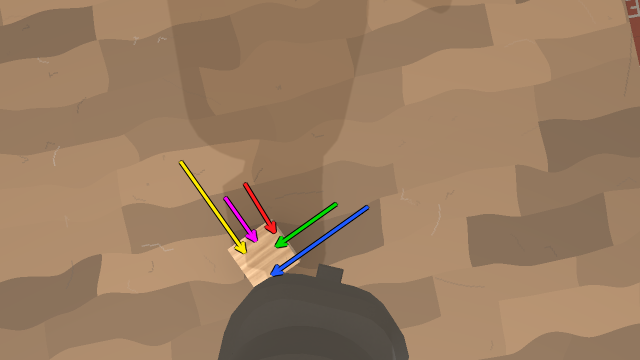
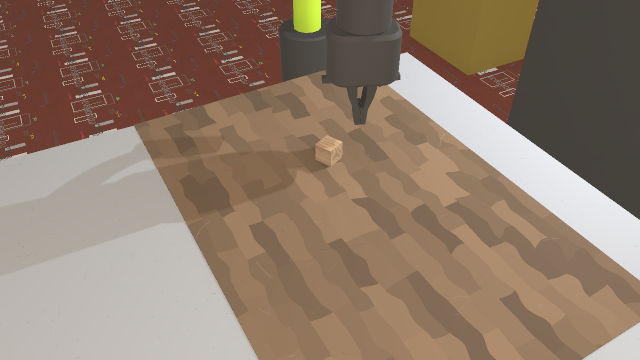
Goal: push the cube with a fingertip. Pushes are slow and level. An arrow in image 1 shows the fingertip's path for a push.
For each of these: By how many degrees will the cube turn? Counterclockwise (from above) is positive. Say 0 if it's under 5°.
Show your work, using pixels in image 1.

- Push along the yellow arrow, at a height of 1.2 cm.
Center of mass: (265, 254)
Path: (181, 162) to (244, 251)
Looking along the push, its line passes 0.7 cm right of the center of mass.
Pushing on the right turns it counterclockwise.
Answer: 41
